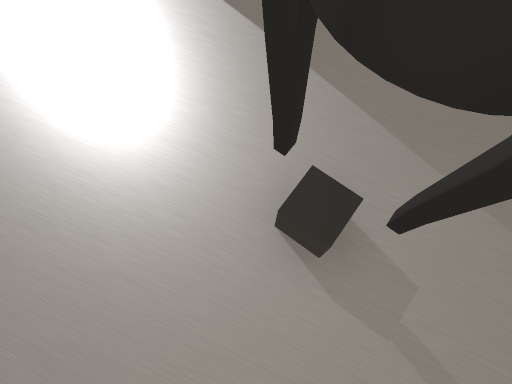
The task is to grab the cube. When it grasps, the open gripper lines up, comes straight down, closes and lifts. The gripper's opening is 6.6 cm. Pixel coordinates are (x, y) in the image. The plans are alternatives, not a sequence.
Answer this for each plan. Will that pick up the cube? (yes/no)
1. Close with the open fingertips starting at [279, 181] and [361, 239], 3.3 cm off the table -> yes
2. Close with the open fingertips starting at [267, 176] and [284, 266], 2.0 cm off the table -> no
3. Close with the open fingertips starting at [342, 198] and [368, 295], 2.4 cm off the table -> no
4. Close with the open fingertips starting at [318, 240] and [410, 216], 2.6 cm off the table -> no
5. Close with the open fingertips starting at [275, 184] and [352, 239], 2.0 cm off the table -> yes
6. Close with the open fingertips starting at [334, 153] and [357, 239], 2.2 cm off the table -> no
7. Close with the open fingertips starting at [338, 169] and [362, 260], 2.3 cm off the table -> no
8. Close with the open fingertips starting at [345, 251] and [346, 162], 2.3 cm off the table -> no
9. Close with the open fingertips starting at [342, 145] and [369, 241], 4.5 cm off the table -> no
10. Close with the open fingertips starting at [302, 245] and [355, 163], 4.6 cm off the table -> no
